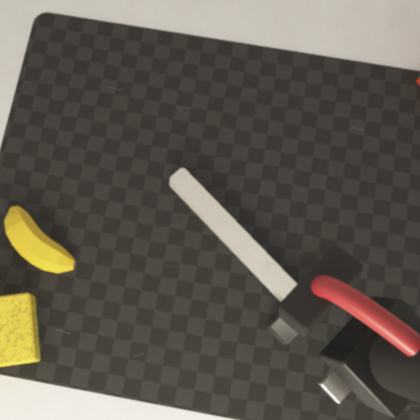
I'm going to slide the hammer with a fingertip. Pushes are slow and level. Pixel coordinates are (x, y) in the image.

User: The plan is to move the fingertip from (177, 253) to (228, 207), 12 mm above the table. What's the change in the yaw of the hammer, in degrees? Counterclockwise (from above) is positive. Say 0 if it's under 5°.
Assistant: -16
